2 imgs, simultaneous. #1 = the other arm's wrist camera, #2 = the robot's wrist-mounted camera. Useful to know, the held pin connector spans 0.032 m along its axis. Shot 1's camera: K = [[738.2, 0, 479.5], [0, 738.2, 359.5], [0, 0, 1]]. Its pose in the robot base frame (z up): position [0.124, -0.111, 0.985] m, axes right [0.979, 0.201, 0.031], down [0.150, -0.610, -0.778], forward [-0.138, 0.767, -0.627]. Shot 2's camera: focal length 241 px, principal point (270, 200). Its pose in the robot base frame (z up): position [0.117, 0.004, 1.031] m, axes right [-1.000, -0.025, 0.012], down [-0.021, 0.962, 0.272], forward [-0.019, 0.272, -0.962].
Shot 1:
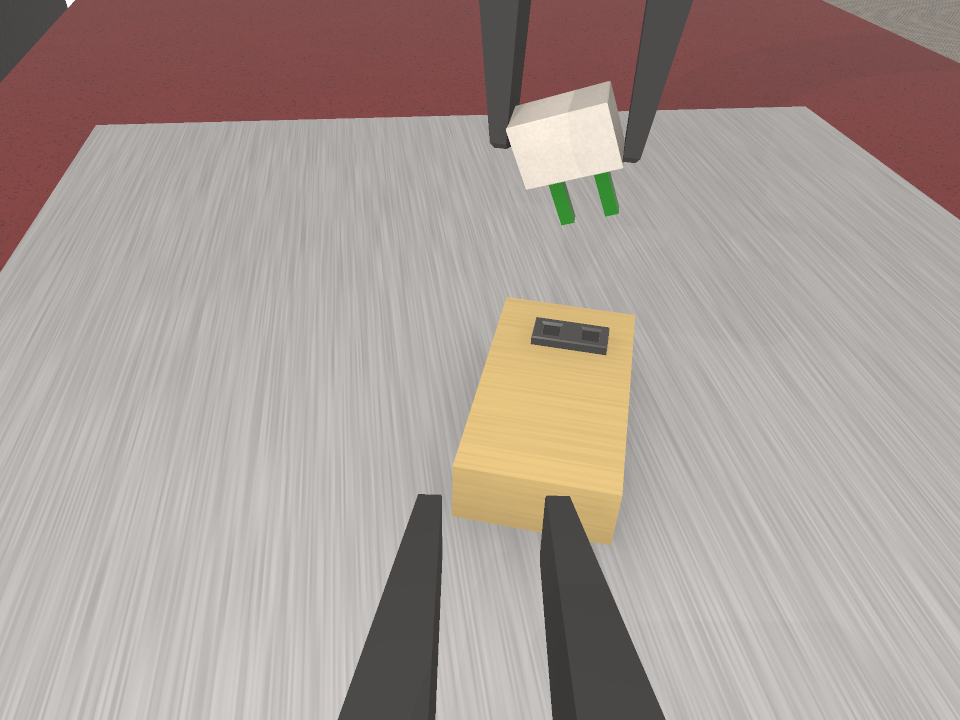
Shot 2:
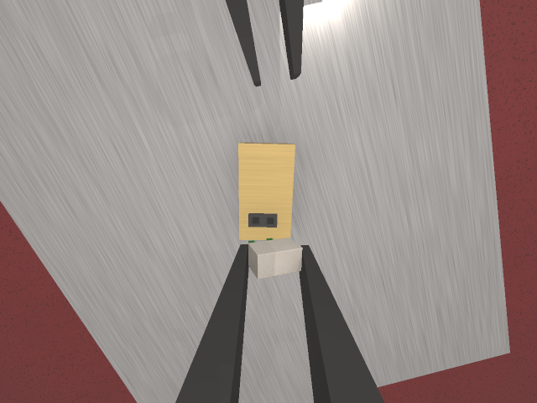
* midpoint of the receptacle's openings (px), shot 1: (571, 331)
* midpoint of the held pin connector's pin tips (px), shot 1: (590, 216)
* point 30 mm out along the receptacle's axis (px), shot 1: (582, 244)
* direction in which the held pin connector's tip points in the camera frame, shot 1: [0.33, 0.73, 0.60]
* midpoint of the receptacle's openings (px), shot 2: (262, 221)
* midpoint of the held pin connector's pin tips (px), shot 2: (260, 242)
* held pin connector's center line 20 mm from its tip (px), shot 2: (272, 254)
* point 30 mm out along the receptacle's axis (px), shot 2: (262, 237)
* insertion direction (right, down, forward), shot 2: [-0.01, -0.27, 0.96]
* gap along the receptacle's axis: 39 mm
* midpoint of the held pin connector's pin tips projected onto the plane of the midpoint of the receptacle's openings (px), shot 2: (261, 220)
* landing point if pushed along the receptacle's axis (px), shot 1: (573, 333)
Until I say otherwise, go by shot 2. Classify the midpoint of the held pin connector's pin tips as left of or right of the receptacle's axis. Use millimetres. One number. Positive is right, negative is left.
-1
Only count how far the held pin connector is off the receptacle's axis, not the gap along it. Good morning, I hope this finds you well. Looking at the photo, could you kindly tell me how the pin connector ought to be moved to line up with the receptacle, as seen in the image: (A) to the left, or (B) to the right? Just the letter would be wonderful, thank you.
B
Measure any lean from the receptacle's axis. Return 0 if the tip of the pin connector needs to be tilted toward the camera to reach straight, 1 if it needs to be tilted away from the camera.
0
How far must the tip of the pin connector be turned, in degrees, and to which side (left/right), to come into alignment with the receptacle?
20 degrees, right
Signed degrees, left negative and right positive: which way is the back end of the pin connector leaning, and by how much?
+20°
